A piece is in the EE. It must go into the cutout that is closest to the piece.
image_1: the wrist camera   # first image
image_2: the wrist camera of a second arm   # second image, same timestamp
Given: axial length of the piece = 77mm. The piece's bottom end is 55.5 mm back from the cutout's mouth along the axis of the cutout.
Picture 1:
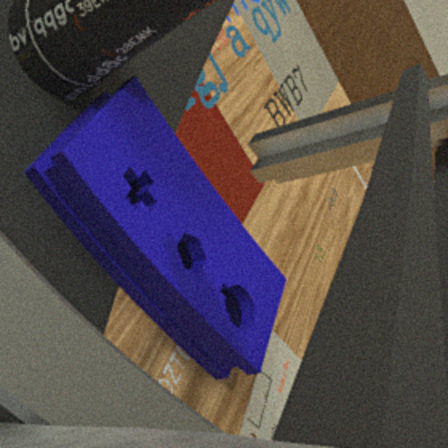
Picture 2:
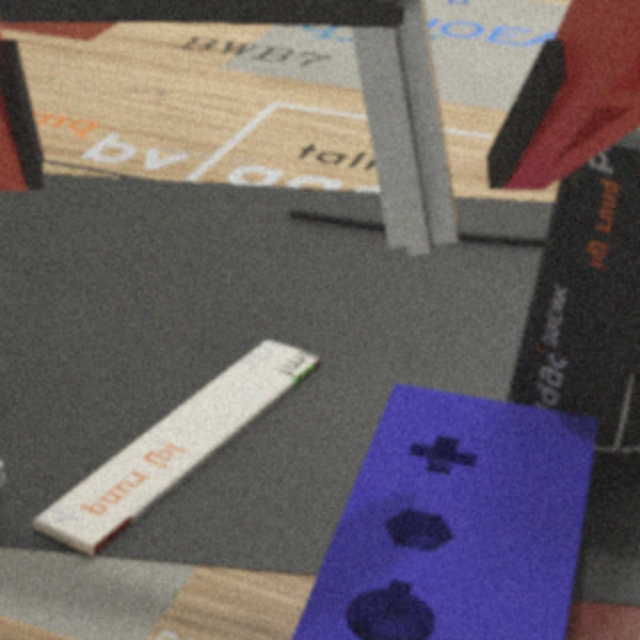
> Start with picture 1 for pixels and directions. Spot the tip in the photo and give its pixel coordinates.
[266, 159]
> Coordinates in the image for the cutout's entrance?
[140, 189]
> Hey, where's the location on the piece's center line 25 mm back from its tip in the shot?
[336, 140]
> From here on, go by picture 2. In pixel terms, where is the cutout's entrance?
[443, 454]
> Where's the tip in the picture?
[424, 240]
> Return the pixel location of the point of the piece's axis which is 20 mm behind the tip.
[410, 152]
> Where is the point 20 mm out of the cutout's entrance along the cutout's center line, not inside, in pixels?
[451, 383]
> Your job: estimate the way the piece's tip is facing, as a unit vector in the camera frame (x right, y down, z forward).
[0.22, 0.88, 0.41]
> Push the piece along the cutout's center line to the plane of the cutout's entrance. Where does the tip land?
[403, 452]
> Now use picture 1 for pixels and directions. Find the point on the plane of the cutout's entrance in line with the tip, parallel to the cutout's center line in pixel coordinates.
[132, 210]
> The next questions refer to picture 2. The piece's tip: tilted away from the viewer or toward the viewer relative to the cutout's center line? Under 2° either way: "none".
toward
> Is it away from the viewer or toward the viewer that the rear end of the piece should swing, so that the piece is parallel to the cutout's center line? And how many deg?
4° toward
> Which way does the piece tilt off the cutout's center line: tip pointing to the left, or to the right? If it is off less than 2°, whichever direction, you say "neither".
right
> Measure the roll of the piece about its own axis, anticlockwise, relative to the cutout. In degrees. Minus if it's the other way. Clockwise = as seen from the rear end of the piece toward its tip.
2
